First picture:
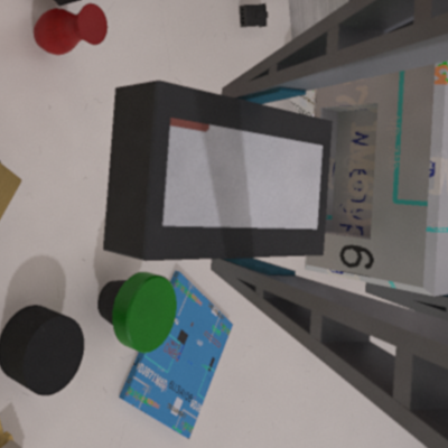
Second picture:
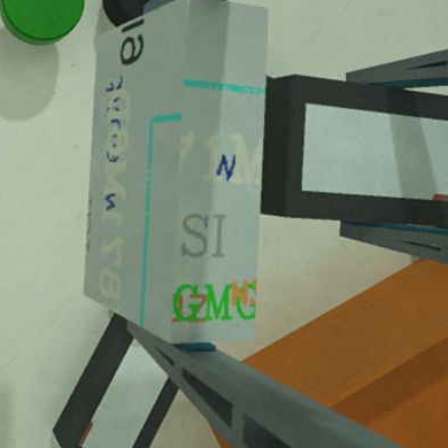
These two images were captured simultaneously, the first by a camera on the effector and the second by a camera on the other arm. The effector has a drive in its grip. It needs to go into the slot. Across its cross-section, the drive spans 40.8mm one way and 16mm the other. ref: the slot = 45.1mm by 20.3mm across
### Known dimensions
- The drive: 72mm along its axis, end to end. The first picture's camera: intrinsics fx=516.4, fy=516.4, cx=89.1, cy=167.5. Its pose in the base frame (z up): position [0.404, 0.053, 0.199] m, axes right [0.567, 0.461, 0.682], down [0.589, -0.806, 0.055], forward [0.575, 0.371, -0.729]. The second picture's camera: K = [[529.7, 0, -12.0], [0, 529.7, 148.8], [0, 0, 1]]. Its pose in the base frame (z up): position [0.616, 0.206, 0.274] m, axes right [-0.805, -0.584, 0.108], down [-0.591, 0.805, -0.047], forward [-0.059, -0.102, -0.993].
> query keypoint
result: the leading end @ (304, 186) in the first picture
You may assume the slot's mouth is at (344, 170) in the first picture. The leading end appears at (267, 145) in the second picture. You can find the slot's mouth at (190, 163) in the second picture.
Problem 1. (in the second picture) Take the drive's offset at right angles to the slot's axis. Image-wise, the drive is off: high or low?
High
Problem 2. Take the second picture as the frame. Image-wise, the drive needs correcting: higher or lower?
Lower
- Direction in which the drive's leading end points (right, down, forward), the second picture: [-0.97, -0.08, -0.25]
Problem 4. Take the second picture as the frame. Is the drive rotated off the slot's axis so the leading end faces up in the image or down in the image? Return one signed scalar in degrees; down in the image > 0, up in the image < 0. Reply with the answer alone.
-1
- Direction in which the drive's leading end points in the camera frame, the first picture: [0.82, 0.08, 0.57]
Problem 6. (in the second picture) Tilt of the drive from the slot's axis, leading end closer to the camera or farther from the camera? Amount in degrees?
1 degree farther
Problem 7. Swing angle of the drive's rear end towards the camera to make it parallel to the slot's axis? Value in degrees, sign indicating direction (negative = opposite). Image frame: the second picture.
-1
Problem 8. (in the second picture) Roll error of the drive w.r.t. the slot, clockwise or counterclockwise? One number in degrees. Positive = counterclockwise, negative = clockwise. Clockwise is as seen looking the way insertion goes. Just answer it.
0
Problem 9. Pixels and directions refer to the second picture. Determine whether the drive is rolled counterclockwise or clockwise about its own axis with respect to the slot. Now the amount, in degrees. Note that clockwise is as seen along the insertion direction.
0 degrees
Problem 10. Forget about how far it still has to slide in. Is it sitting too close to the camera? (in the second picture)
Yes
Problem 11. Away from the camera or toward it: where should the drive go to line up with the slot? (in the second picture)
Away from it
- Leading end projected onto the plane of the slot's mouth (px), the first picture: (348, 190)
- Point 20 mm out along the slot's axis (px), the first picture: (310, 166)
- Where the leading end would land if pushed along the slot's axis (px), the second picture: (196, 140)
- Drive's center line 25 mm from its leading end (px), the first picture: (254, 181)
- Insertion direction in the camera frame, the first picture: [0.83, 0.07, 0.55]
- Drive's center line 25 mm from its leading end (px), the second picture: (335, 152)
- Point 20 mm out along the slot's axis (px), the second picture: (248, 167)
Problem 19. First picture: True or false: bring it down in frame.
False
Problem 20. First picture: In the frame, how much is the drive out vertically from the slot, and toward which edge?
6.7 mm, toward the bottom edge
